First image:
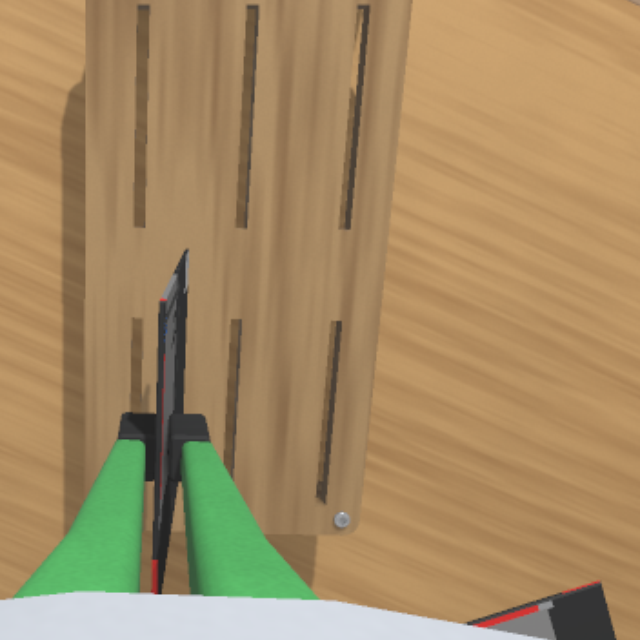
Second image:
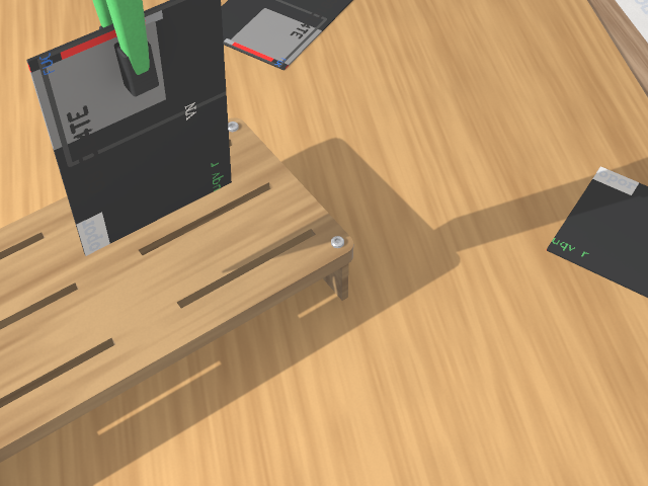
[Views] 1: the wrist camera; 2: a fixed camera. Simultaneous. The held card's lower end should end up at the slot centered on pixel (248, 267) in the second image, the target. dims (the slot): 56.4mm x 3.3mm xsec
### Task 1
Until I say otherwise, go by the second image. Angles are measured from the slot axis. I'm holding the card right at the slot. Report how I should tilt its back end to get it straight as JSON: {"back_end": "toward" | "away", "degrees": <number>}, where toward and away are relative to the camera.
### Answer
{"back_end": "away", "degrees": 5}

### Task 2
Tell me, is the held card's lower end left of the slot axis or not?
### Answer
Yes

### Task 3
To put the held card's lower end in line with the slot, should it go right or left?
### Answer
Right

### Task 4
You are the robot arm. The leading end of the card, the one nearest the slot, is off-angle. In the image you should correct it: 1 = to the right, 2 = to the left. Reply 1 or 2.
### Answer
1

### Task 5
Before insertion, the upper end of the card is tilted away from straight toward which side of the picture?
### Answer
Right
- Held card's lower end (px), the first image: [183, 358]
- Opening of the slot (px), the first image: [135, 412]
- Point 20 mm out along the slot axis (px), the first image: [135, 432]
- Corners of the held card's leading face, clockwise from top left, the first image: [185, 254], [189, 254], [181, 455], [178, 455]
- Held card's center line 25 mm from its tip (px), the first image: [178, 382]
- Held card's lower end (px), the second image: [160, 217]
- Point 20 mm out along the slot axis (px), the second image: [243, 231]
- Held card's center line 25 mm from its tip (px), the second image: [152, 169]
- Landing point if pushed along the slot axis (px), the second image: [174, 276]
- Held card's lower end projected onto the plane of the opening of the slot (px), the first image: [177, 334]

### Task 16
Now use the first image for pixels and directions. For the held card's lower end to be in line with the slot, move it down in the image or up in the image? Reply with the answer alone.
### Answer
Down

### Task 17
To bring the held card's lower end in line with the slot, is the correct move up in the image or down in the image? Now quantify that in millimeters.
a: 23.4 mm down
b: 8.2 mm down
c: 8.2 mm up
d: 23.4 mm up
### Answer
a
